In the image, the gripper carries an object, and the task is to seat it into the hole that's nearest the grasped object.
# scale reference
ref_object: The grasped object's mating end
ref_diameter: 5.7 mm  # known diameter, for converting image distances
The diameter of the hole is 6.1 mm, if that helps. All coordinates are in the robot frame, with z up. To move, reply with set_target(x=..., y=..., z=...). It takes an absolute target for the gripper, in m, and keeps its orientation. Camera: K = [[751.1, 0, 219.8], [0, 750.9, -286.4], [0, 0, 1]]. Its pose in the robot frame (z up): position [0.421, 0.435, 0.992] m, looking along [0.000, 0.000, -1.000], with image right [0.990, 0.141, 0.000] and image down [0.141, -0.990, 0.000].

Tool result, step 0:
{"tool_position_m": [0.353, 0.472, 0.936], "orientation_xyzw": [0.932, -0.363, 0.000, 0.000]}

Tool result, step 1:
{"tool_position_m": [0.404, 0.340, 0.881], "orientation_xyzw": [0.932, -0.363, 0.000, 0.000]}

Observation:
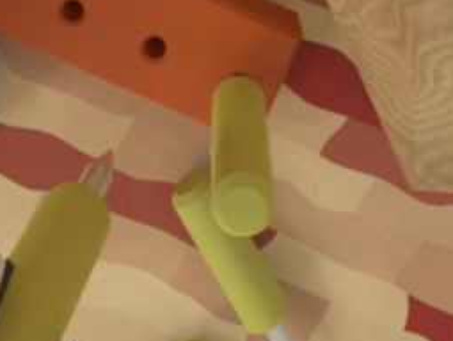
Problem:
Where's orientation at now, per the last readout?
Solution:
[0.932, -0.363, 0.000, 0.000]

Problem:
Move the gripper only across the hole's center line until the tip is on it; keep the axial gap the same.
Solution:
set_target(x=0.409, y=0.342, z=0.881)

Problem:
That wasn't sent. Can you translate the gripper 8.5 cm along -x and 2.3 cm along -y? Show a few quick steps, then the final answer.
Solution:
Now at [0.404, 0.340, 0.881]
Move by [-0.085, -0.023, 0.000]
x: 0.404 - 0.085 = 0.319
y: 0.340 - 0.023 = 0.317
z: 0.881 + 0.000 = 0.881
Final answer: set_target(x=0.319, y=0.317, z=0.881)
